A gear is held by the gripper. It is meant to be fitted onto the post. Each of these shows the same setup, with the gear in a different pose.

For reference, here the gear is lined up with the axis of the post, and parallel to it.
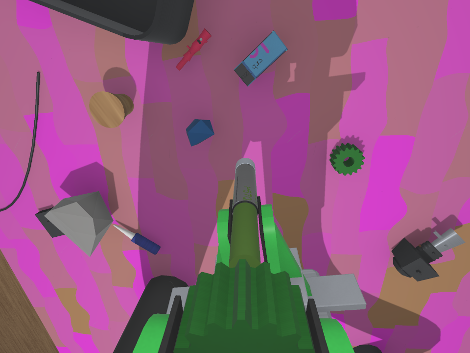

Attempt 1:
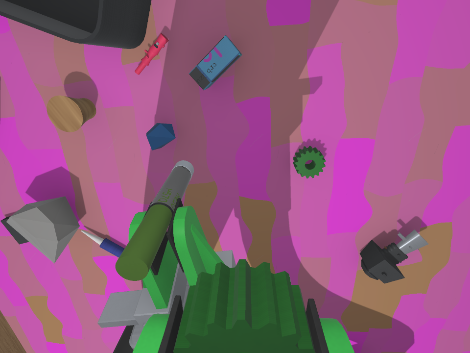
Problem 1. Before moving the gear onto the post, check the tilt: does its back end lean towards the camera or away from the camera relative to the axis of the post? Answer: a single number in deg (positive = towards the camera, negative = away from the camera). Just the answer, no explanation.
-1.4
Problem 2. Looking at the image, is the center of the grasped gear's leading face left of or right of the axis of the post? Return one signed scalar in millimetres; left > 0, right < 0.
-33.8

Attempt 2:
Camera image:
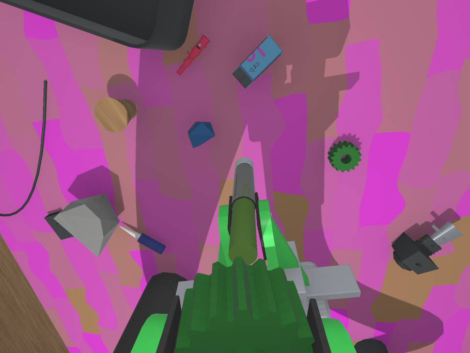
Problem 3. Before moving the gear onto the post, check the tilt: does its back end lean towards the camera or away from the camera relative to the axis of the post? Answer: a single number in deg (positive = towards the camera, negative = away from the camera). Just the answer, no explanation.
4.8
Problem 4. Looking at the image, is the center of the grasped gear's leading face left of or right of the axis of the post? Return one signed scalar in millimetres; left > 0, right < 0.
0.3

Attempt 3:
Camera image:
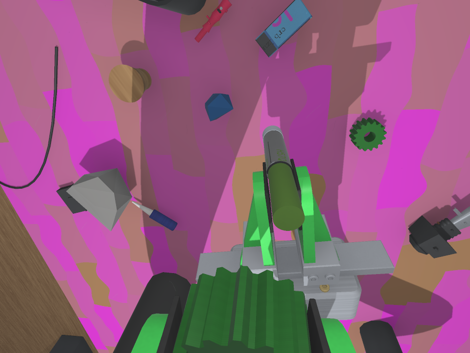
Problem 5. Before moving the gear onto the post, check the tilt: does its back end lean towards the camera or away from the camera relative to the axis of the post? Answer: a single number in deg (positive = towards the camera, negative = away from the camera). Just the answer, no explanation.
-6.5
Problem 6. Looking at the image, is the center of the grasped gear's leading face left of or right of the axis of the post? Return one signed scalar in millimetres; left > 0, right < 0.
13.8

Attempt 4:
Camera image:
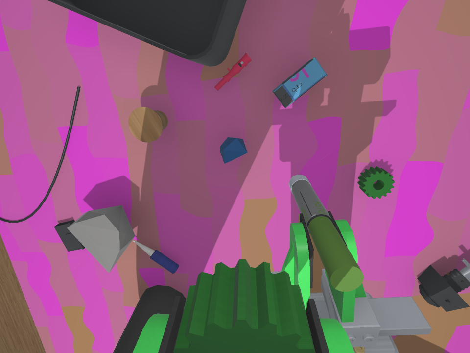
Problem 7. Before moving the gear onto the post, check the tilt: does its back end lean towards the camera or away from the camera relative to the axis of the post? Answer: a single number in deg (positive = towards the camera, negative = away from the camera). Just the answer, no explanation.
-5.1
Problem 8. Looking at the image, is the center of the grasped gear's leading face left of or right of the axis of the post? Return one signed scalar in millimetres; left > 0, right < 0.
30.1

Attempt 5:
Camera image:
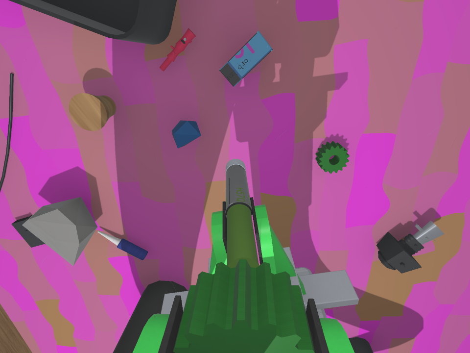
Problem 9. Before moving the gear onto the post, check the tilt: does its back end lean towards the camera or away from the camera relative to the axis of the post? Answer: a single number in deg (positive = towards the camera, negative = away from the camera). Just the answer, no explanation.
-0.1
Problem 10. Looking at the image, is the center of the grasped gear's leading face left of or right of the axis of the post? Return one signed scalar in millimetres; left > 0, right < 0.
0.2

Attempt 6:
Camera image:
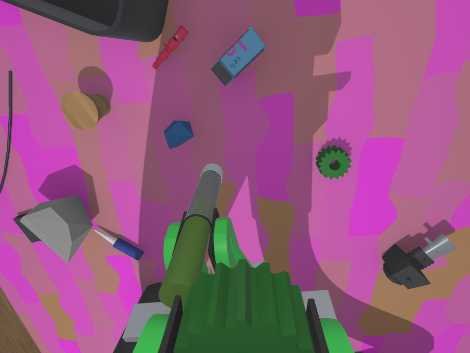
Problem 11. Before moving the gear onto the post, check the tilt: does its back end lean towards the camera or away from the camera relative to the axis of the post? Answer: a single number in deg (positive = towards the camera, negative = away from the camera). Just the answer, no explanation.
0.0
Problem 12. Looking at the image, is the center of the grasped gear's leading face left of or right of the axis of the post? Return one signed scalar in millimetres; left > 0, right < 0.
-18.2

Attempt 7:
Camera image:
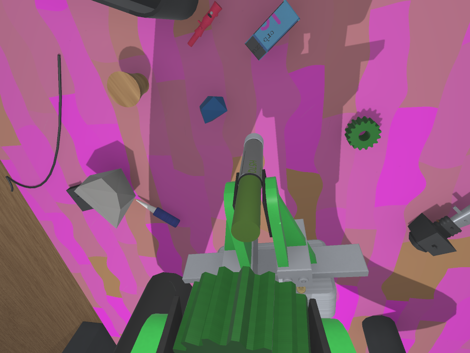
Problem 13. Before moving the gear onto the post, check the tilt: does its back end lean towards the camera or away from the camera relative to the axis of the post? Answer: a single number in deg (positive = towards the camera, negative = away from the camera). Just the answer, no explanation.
-5.5
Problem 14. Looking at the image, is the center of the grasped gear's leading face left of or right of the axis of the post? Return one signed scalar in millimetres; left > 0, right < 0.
-2.6
